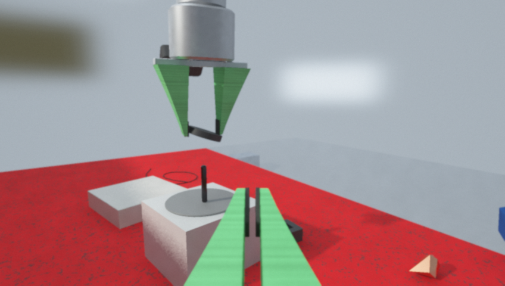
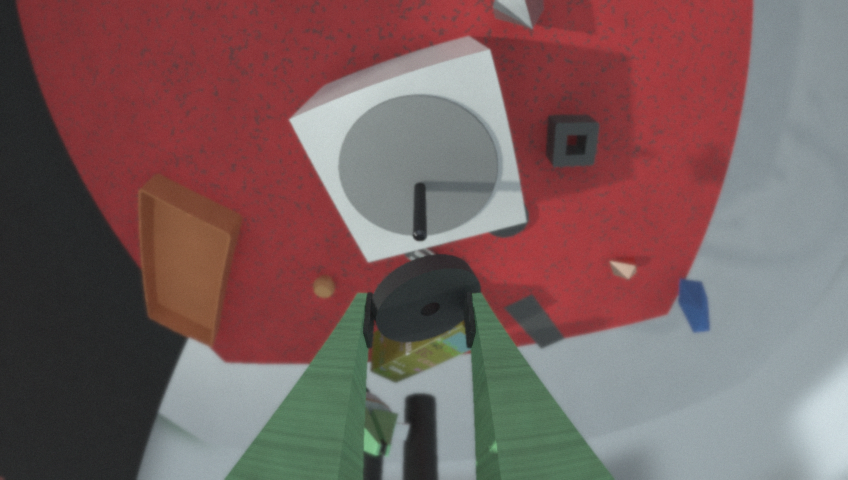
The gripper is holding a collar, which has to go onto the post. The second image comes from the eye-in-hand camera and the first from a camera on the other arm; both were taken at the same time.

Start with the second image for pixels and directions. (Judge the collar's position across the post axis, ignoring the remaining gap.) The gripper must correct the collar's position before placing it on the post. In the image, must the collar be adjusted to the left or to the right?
To the left

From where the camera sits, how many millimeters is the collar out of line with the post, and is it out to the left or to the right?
1.3 mm, to the right

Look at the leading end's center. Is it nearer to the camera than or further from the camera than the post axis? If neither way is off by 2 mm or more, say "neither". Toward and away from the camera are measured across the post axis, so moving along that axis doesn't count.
neither

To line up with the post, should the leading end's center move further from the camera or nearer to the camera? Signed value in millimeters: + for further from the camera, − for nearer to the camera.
0.4

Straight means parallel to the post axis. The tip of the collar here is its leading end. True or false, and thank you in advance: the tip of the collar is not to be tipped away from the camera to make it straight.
False

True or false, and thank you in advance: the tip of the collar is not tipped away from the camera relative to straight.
True

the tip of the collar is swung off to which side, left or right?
left

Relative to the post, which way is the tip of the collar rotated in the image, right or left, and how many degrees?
Left, 19 degrees

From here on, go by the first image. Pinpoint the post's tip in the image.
(203, 165)

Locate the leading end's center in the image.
(203, 136)

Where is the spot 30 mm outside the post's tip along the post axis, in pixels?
(202, 138)

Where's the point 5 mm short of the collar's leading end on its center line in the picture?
(205, 132)

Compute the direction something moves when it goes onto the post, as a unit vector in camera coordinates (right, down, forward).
[0.00, 0.99, 0.17]

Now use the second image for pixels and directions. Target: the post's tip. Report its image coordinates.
(419, 237)

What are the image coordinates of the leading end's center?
(423, 294)

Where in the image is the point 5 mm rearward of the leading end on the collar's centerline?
(428, 304)

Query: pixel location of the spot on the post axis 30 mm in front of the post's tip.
(420, 290)

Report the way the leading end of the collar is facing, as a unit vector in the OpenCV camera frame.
[-0.33, -0.62, 0.71]

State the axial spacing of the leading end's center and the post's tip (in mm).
32.2 mm

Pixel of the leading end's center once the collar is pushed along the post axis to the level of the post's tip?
(422, 237)

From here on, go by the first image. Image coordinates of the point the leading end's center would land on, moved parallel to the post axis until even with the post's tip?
(204, 165)

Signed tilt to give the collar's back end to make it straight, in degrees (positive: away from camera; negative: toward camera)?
-3°

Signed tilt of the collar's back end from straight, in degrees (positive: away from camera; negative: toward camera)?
+3°
